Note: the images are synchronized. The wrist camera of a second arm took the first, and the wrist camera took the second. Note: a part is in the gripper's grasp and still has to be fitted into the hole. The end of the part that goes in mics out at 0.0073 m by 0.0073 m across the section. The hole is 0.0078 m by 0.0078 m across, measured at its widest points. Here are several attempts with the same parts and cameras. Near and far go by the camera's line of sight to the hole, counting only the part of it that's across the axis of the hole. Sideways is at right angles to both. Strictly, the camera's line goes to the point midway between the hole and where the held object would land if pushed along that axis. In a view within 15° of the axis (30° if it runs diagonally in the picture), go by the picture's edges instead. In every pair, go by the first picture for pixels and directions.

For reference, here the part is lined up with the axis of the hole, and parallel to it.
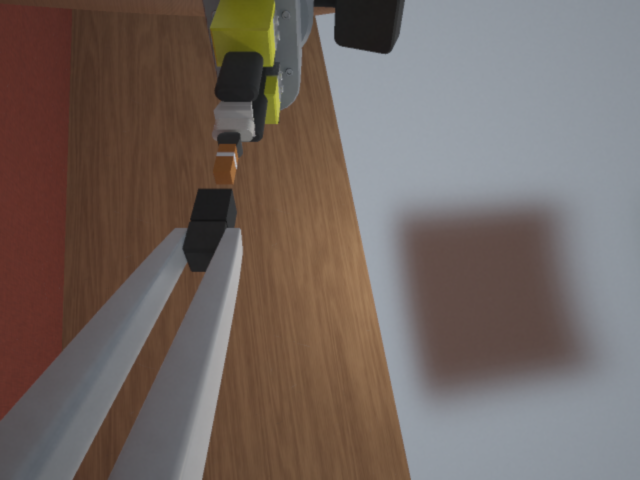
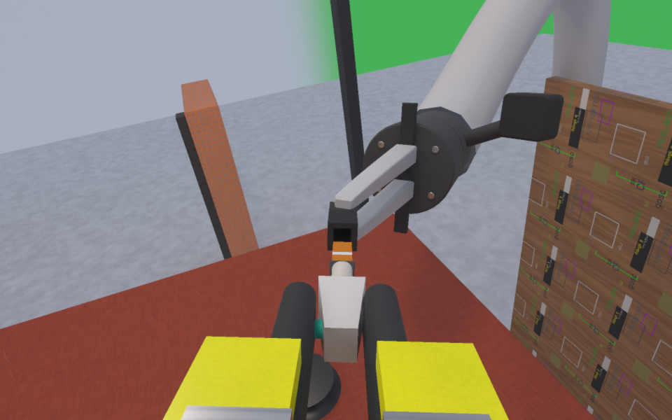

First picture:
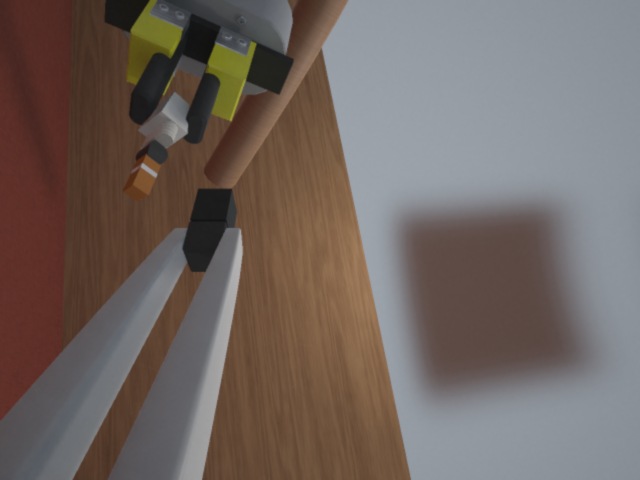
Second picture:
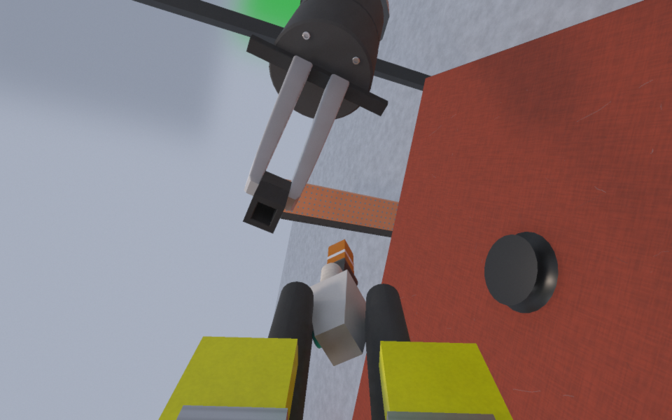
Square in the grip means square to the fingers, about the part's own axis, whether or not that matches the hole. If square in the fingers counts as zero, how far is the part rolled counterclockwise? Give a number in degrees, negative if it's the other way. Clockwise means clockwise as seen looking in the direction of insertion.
28.6

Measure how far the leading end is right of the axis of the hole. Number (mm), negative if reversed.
-30.5
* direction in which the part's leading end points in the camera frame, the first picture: [-0.06, 0.79, -0.61]

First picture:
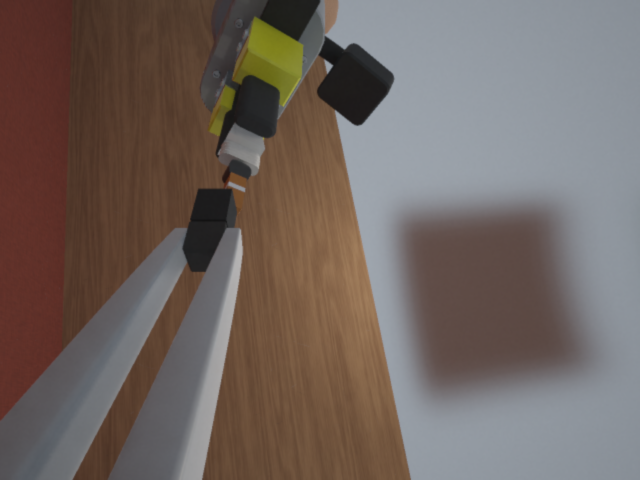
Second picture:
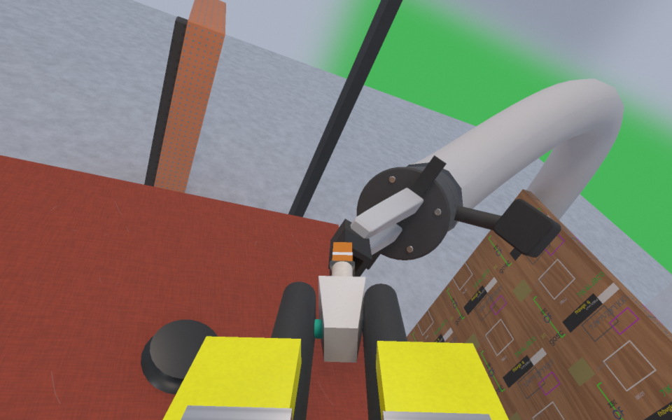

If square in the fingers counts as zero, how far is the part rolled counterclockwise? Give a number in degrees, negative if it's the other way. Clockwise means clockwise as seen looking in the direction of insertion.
0.0

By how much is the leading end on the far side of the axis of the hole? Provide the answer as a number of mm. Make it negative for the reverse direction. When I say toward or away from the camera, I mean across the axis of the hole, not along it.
4.6

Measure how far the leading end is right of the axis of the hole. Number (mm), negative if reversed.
5.2
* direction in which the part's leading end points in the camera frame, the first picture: [0.00, 0.76, -0.65]

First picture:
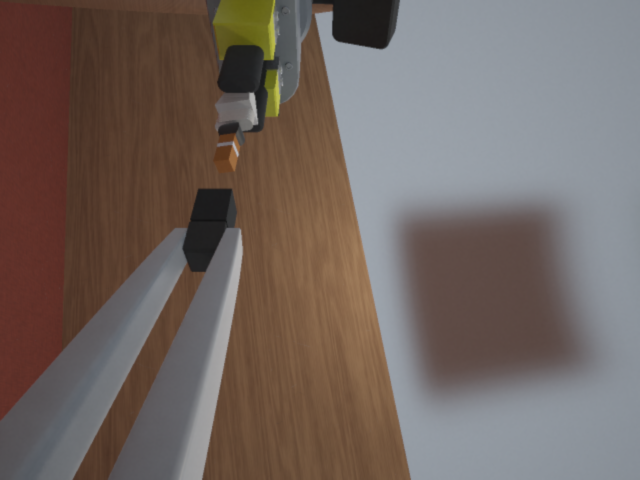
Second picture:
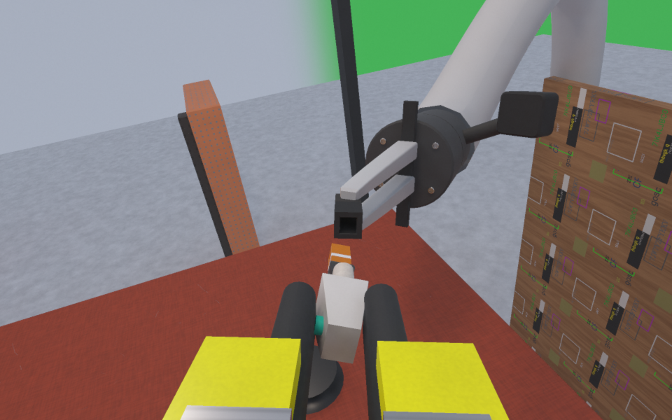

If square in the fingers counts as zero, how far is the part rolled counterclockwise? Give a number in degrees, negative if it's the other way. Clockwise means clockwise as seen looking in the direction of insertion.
-10.3

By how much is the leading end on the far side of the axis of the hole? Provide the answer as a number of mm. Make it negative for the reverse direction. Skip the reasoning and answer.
4.3

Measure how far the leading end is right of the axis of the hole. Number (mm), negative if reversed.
-0.7
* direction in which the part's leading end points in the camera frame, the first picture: [-0.03, 0.77, -0.64]

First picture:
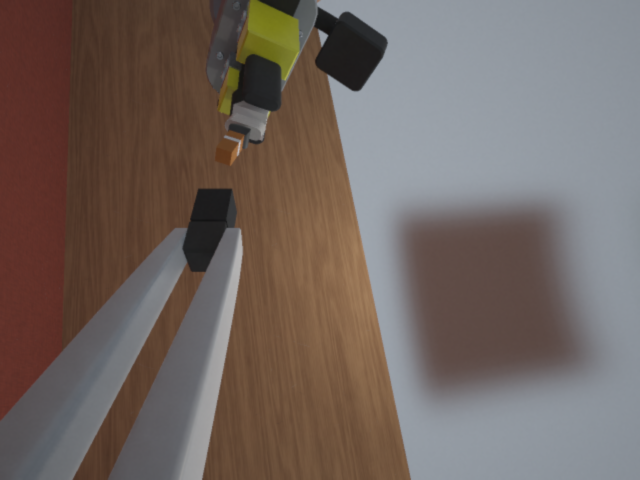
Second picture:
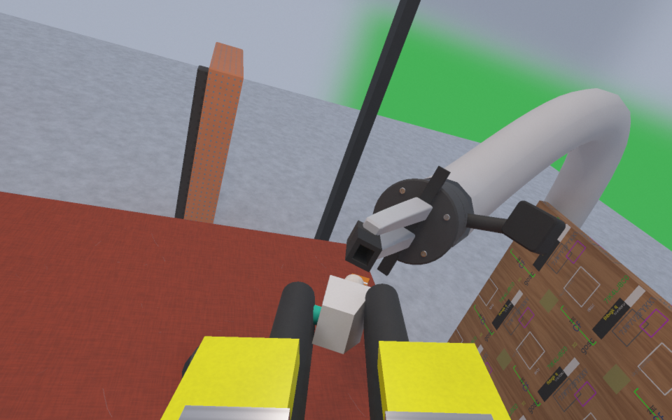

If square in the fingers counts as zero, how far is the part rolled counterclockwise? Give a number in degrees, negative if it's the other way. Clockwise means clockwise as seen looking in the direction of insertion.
-13.9

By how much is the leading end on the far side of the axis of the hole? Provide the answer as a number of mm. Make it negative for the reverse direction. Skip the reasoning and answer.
2.0

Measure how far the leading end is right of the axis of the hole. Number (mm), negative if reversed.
-1.9
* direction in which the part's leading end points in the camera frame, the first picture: [-0.16, 0.60, -0.79]

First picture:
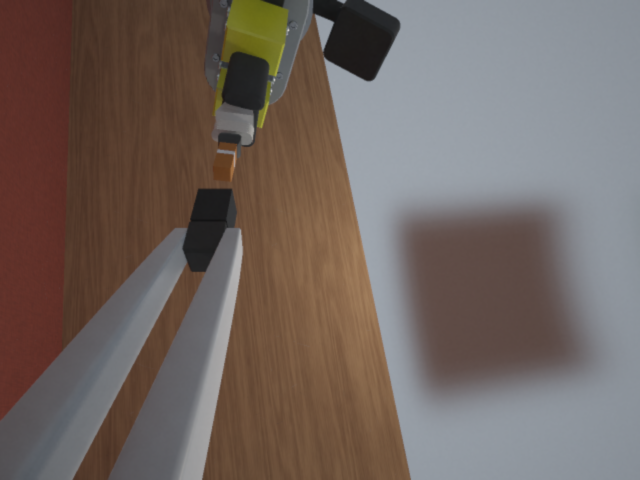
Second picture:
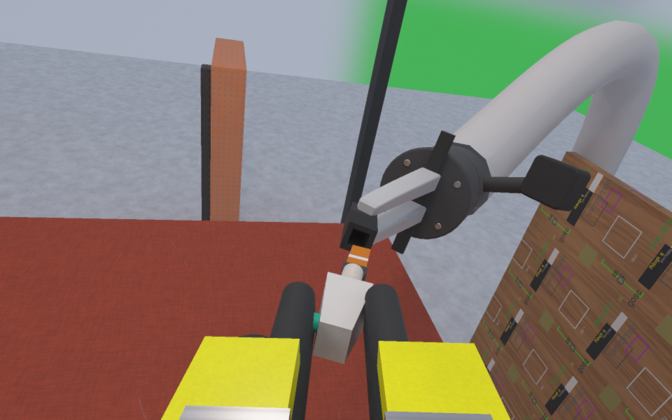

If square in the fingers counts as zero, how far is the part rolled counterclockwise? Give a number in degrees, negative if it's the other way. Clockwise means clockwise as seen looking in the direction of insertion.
-10.2

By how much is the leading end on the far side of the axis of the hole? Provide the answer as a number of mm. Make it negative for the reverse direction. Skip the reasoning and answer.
-1.1

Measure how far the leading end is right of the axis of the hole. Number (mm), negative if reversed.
-0.7
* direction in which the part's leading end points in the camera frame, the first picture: [0.01, 0.69, -0.72]
